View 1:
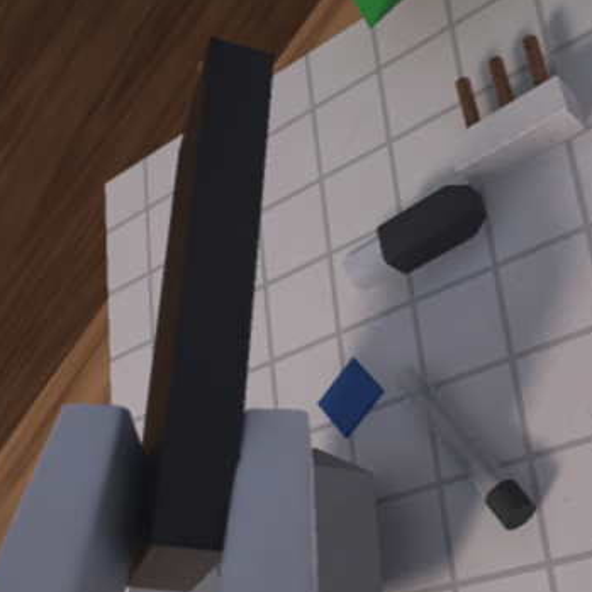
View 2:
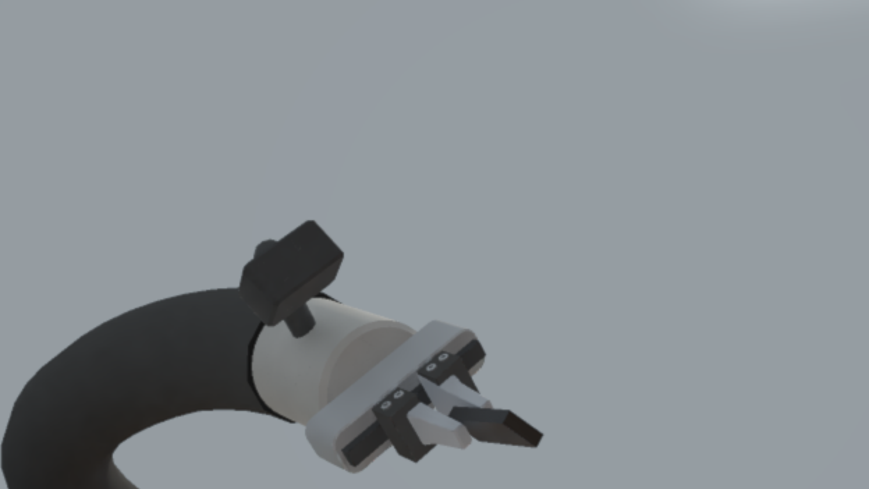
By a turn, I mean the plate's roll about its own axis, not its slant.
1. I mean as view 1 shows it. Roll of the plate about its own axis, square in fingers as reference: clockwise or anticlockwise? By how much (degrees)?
clockwise, 20°

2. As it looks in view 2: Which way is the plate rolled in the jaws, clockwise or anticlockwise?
anticlockwise

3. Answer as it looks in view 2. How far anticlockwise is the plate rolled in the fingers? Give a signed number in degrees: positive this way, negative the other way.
20

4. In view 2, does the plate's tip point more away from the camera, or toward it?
toward

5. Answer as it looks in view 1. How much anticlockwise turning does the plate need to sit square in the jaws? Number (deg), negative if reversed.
20

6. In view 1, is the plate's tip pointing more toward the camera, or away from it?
away
